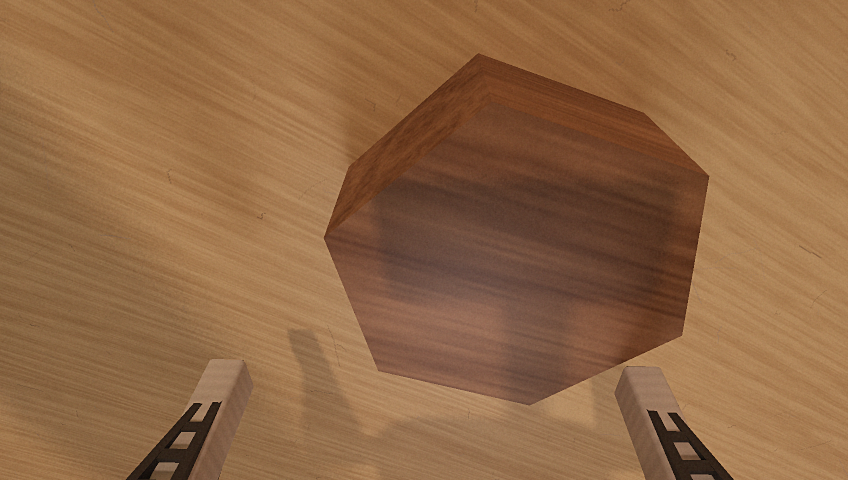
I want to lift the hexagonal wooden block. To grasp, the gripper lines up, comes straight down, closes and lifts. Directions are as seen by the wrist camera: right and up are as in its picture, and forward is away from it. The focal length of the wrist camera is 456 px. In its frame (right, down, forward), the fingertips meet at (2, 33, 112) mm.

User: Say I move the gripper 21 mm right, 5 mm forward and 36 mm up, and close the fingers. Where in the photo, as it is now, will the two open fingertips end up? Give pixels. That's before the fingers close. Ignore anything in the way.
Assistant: (340, 228) and (693, 232)

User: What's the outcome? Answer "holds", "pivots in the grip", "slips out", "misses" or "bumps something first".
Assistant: holds
